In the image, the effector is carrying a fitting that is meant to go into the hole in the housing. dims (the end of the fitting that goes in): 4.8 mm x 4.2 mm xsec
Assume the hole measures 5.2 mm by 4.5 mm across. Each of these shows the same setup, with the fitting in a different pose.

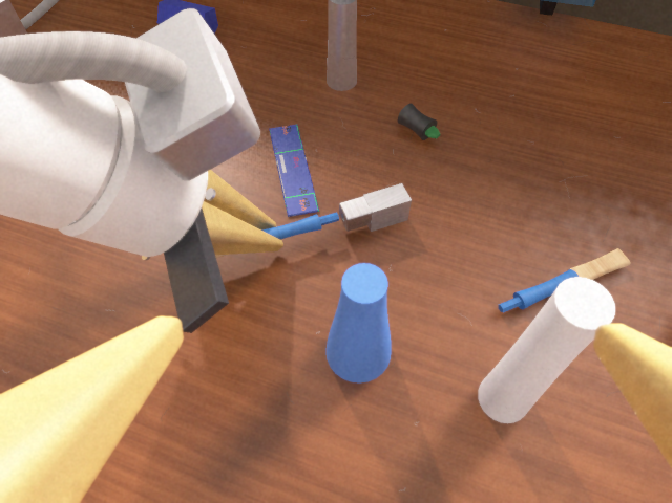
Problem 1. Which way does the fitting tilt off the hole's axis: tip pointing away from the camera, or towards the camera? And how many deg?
0 degrees

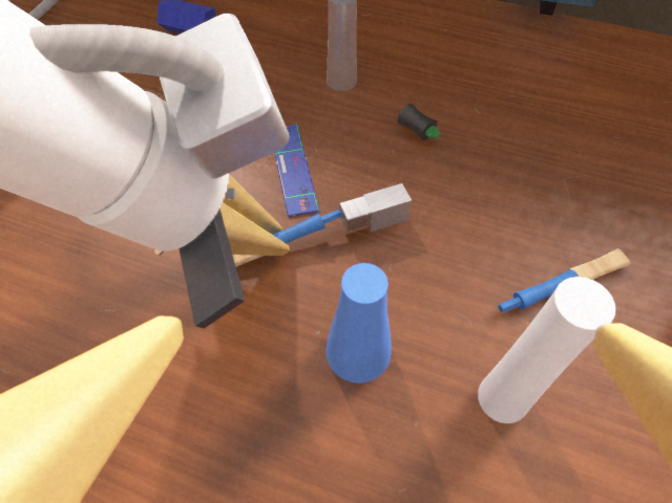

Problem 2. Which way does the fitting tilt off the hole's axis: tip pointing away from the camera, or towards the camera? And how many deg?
Towards, 4 degrees

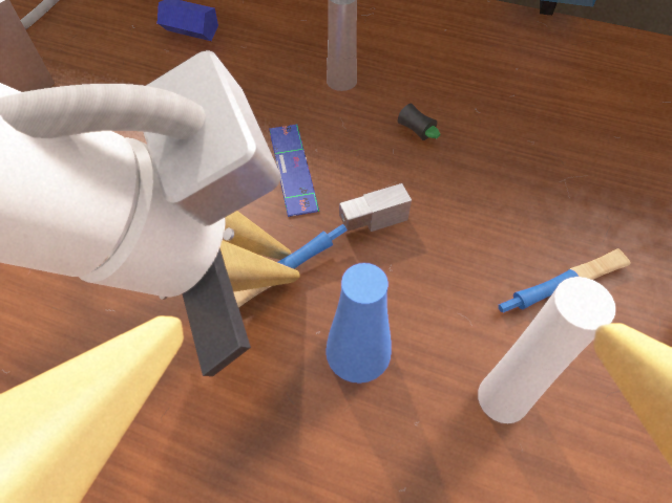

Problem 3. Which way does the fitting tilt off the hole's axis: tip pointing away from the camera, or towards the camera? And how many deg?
Away, 2 degrees

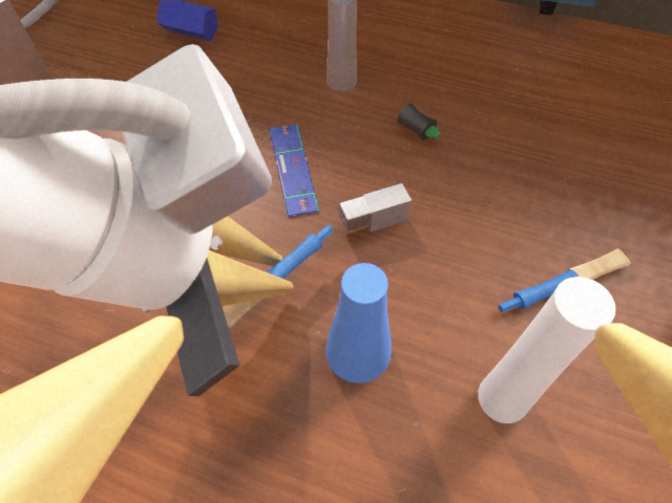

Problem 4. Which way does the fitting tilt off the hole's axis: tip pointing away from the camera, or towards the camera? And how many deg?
Away, 17 degrees

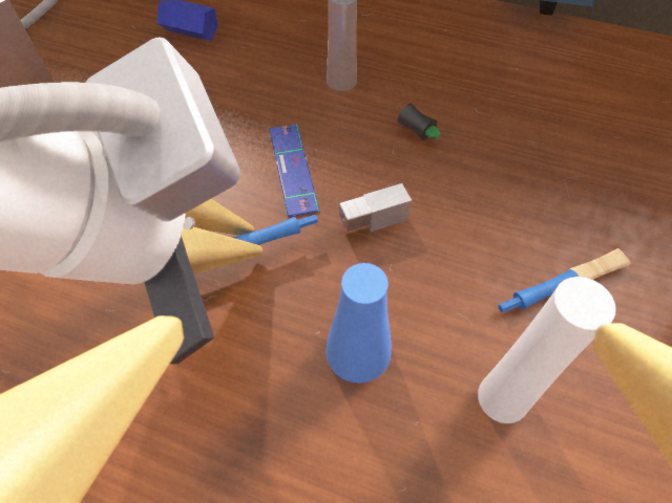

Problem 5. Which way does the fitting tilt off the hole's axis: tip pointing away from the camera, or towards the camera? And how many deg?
Away, 1 degree
